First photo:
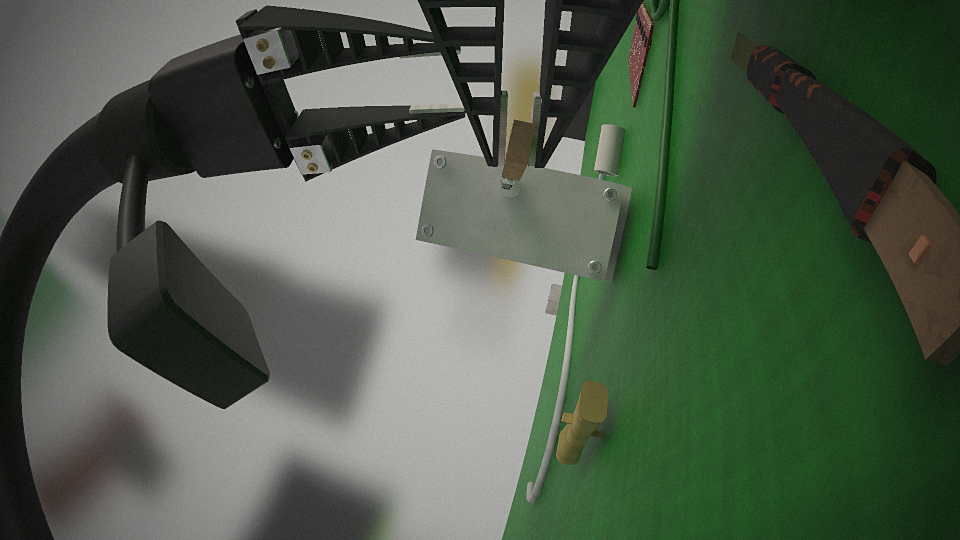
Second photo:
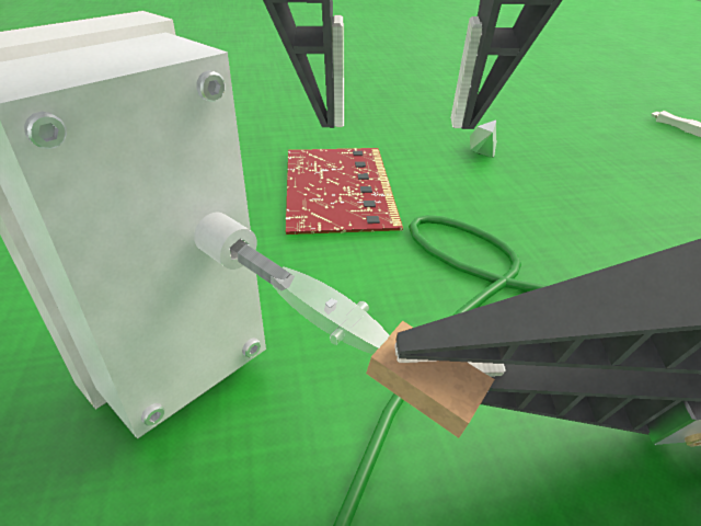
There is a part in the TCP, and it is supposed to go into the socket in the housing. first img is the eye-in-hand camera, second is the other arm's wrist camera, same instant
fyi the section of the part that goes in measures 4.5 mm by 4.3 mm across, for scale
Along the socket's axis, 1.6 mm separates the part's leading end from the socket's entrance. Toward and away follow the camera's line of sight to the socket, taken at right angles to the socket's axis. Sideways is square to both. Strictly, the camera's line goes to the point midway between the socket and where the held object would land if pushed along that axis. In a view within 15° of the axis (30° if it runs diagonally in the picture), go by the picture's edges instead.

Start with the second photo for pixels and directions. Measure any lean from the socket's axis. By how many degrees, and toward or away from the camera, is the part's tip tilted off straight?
13 degrees, toward the camera.
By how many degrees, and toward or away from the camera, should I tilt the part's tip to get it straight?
13 degrees, away from the camera.
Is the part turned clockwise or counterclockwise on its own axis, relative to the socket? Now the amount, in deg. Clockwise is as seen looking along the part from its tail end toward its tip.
0°
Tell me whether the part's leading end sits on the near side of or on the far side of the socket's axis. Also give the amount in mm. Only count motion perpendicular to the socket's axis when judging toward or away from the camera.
0.0 mm
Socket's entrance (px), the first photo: (506, 183)
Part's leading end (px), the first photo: (506, 183)
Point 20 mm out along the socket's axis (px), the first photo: (499, 179)
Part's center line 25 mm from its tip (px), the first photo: (510, 170)
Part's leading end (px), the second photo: (243, 252)
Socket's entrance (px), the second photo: (239, 249)
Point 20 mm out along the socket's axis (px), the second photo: (298, 288)
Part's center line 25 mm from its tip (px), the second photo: (330, 310)
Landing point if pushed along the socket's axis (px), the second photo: (239, 249)
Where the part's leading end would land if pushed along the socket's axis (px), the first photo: (507, 183)
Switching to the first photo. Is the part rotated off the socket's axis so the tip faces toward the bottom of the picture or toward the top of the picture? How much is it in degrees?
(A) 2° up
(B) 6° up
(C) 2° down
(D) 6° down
D
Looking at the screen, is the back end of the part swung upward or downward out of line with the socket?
upward
